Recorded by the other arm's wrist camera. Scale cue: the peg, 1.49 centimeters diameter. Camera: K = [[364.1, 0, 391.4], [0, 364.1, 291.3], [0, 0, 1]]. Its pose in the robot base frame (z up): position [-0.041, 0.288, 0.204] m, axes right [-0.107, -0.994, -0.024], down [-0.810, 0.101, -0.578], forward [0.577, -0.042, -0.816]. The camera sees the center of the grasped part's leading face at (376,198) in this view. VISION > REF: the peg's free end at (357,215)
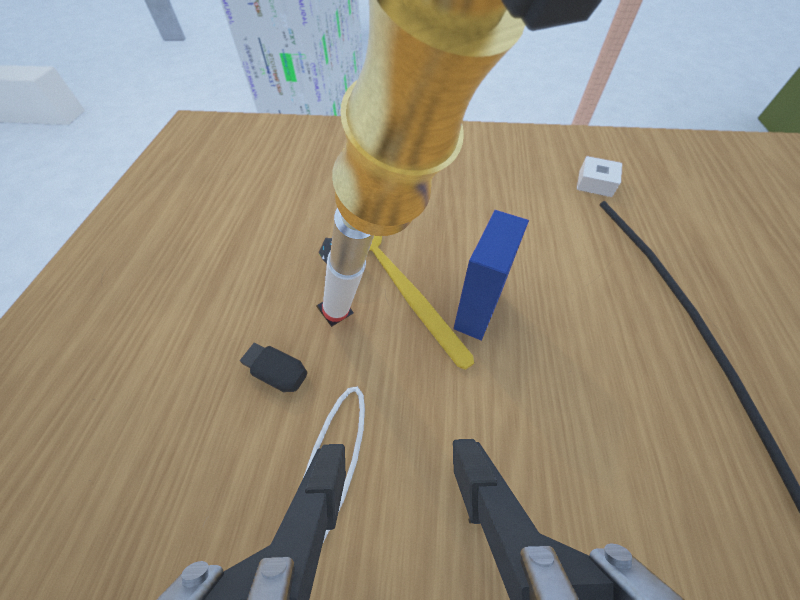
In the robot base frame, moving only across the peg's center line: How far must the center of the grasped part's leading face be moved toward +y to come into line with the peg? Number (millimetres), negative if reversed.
+3.8

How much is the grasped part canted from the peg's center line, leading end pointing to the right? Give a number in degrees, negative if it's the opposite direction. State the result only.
-1.4

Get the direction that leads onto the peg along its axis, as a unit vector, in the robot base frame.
[0.33, 0.19, -0.93]

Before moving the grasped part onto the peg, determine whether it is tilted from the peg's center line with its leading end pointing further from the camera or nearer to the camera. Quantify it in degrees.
1.2° nearer

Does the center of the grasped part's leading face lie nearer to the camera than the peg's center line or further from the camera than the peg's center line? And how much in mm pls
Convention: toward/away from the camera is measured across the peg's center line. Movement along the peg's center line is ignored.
1.1 mm nearer

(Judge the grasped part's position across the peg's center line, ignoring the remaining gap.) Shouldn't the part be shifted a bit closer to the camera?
No

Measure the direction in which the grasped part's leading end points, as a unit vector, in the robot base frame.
[0.31, 0.22, -0.92]

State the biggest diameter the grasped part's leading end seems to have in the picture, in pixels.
84

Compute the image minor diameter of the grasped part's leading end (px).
70

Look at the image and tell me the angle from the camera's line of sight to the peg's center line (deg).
29.4

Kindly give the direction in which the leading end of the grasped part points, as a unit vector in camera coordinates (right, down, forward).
[-0.23, 0.30, 0.93]

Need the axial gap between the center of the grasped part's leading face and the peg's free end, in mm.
14.9

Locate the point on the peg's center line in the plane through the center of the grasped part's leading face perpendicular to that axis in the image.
(363,191)

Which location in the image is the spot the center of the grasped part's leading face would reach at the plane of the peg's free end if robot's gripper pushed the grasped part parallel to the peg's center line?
(369,222)

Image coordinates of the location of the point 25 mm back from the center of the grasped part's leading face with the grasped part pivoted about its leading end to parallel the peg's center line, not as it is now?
(394,141)
